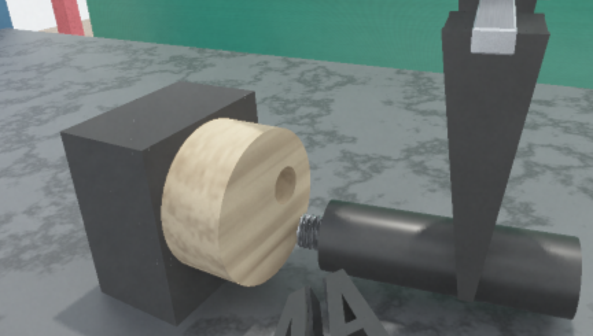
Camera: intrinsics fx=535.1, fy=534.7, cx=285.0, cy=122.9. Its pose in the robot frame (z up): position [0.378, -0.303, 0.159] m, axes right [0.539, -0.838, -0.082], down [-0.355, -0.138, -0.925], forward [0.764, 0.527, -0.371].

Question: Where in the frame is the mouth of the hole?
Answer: (285,185)
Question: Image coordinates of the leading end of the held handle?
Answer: (301,229)
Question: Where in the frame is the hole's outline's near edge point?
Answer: (276,182)
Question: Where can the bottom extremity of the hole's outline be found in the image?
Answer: (280,204)
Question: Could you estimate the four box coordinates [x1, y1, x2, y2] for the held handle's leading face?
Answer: [296, 214, 306, 246]
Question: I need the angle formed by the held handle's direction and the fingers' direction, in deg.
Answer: 90°
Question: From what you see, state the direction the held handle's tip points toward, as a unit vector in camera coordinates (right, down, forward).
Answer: [-0.93, -0.10, 0.34]
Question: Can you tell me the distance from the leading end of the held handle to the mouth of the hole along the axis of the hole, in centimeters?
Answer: 0.17 cm
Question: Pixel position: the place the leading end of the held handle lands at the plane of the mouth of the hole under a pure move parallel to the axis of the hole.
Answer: (298,229)
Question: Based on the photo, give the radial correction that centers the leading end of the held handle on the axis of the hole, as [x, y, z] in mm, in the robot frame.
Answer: [-6.9, 0.0, 26.0]
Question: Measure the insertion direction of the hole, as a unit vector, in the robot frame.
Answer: [0.00, 1.00, 0.00]
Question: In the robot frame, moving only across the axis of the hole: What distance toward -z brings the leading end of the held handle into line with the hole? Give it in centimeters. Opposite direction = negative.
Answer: -2.60
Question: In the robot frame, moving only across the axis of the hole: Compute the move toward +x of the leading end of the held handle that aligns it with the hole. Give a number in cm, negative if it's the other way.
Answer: -0.69
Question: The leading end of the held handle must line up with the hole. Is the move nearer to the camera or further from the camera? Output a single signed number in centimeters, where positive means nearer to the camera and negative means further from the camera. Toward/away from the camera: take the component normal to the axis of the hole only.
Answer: +2.08
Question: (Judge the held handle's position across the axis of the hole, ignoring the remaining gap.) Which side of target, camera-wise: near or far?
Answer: Far.
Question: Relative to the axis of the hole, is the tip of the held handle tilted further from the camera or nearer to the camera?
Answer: Nearer
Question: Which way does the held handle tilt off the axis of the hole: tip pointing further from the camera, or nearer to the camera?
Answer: Nearer
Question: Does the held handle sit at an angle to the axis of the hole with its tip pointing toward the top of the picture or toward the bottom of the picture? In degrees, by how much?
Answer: Down, 5°
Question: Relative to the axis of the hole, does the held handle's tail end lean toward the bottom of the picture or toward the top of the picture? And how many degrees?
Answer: Up, 5°
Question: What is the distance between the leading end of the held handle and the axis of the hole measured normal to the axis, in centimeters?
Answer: 2.69 cm
